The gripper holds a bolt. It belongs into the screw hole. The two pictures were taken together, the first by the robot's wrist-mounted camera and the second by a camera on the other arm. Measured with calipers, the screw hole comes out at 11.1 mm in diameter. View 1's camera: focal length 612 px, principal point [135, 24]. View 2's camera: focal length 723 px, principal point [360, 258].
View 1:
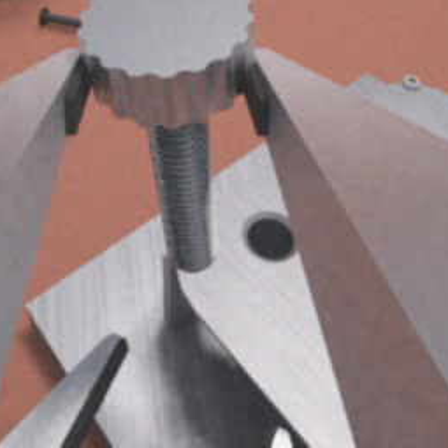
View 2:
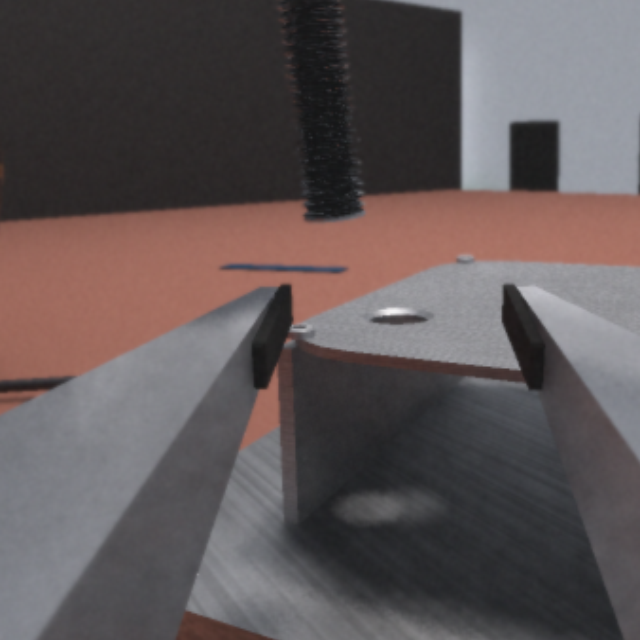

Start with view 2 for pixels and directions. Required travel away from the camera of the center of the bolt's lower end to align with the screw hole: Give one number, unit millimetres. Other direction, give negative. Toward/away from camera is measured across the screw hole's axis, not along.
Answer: 23.7
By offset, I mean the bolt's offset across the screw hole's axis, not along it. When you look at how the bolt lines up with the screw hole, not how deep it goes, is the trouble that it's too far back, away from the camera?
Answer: No
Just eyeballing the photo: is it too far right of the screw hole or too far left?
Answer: It's too far left.
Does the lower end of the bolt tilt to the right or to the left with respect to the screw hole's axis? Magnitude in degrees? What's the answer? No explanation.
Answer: 5 deg right
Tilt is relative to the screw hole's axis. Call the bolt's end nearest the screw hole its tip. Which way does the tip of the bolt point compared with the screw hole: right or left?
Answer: Right
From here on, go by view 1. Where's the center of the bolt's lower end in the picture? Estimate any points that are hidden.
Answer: [192, 251]
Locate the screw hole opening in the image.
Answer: [270, 235]
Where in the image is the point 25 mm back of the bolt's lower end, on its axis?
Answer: [182, 167]
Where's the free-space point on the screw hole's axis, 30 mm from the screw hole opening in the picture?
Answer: [286, 151]
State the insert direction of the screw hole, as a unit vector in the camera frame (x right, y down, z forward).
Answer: [0.03, 0.79, 0.62]
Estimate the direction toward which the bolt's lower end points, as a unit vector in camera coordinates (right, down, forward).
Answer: [0.12, 0.78, 0.61]
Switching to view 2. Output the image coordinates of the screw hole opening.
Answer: [398, 316]
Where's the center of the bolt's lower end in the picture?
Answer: [334, 218]
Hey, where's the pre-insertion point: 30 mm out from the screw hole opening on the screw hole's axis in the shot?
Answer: [395, 155]
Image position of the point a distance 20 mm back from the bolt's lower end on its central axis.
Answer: [319, 84]
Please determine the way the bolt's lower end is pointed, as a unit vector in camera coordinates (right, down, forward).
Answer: [0.11, 0.98, 0.18]
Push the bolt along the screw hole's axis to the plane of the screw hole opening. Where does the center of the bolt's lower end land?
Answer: [338, 350]
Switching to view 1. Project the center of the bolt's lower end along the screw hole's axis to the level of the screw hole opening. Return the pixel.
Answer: [189, 305]
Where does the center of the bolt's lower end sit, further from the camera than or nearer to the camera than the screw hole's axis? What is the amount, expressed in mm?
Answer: 20.4 mm nearer
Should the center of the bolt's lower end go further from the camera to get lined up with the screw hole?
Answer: Yes
